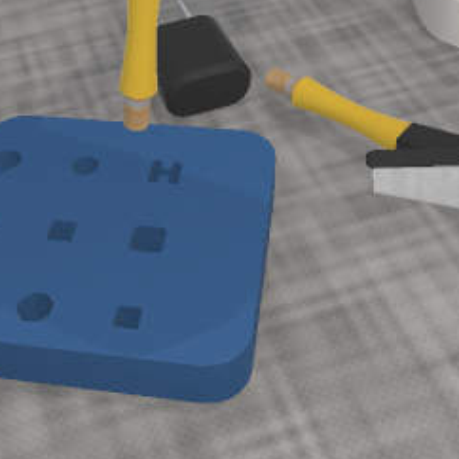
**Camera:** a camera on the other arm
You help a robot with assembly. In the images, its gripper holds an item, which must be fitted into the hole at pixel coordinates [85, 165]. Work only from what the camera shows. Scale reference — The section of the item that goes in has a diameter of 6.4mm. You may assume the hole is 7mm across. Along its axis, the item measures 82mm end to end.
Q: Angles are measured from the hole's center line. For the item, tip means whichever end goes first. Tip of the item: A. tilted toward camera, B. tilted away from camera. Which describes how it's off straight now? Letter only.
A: A
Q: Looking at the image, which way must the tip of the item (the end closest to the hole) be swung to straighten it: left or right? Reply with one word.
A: right
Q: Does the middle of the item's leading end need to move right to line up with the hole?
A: No
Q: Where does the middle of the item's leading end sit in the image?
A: (136, 123)
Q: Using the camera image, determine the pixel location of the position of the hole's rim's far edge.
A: (84, 156)
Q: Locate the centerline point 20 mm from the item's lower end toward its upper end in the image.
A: (140, 54)
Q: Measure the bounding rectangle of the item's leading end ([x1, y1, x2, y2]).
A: [123, 116, 148, 131]
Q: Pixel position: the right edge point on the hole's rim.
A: (98, 163)
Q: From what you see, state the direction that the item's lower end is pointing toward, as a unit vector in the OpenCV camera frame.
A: [-0.07, 0.75, 0.65]
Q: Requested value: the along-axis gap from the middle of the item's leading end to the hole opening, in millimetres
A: 12
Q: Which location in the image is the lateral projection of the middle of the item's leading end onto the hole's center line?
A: (78, 130)
